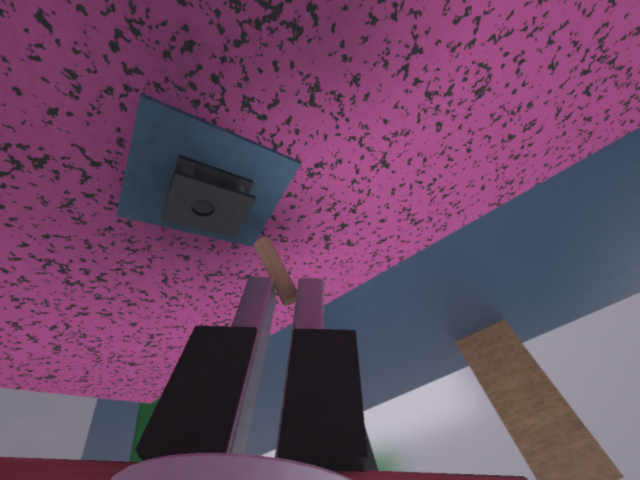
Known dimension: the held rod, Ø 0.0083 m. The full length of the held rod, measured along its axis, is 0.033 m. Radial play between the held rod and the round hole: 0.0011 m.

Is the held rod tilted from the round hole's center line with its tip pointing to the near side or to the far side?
Near side
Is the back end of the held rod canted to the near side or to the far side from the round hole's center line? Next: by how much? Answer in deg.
10 degrees to the far side
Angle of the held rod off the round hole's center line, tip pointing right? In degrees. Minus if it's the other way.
-17
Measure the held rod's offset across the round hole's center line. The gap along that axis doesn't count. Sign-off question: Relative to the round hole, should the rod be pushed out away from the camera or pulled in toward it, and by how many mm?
In toward the camera, 7 mm
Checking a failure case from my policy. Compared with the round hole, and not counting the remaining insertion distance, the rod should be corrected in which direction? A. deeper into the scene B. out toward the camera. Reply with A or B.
B
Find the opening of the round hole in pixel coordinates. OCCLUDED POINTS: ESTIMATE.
(203, 208)
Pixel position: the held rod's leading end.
(262, 243)
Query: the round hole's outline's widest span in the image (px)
23
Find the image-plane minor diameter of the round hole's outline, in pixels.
17
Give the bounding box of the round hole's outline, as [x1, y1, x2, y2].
[191, 199, 214, 216]
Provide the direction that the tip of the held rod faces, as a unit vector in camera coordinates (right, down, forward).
[-0.48, -0.76, 0.44]
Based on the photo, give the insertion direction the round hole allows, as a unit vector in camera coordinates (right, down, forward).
[-0.24, -0.70, 0.68]
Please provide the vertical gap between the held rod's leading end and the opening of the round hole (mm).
19
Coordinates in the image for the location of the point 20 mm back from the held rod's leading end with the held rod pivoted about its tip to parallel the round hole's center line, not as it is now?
(266, 275)
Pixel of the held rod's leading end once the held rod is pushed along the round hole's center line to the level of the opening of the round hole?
(258, 217)
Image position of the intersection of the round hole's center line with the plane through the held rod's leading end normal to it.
(201, 235)
